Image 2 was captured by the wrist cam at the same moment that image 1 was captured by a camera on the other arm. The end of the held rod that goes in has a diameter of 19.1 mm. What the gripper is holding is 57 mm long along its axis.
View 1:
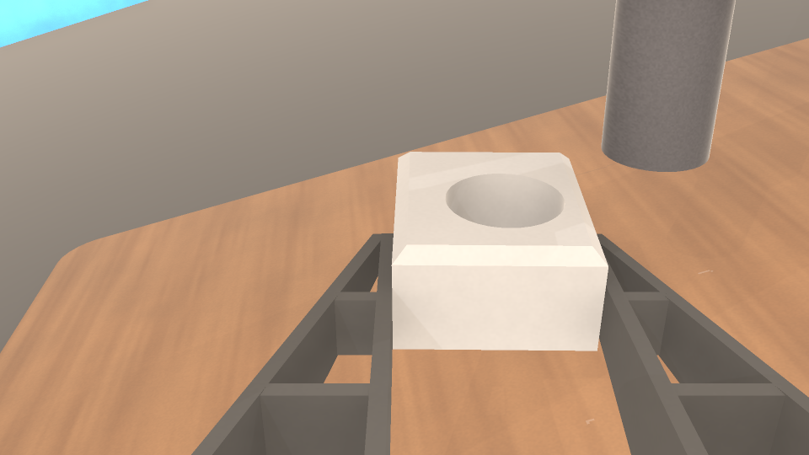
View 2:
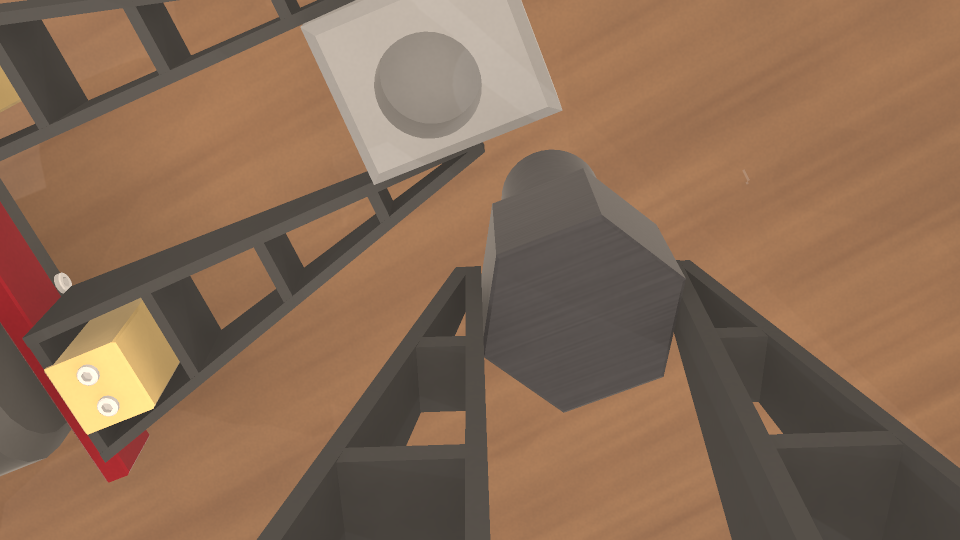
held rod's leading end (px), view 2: (550, 197)
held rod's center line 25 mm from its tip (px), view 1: (672, 13)
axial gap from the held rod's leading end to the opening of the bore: 3.1 mm
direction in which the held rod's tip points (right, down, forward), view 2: [-0.02, -0.36, 0.93]
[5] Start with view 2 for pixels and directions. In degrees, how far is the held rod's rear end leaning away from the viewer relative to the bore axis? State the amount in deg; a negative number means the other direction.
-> -1
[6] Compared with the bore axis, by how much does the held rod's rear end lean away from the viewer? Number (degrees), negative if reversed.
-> -1
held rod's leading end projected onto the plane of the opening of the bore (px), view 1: (652, 165)
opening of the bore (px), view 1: (504, 199)
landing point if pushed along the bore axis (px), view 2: (549, 192)
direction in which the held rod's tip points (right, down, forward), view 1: [0.01, 0.88, 0.47]
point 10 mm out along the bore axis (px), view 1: (508, 145)
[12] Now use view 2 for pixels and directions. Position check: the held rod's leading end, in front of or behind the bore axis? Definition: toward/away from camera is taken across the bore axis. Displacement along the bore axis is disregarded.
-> behind
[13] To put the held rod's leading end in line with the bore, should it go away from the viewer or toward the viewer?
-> toward
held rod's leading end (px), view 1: (654, 150)
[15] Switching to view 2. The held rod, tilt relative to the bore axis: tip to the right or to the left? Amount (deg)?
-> 0 degrees
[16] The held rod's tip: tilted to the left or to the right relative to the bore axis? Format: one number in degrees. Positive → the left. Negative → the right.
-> 0
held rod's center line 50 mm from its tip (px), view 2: (577, 298)
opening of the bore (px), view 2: (428, 86)
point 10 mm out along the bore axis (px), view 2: (425, 98)
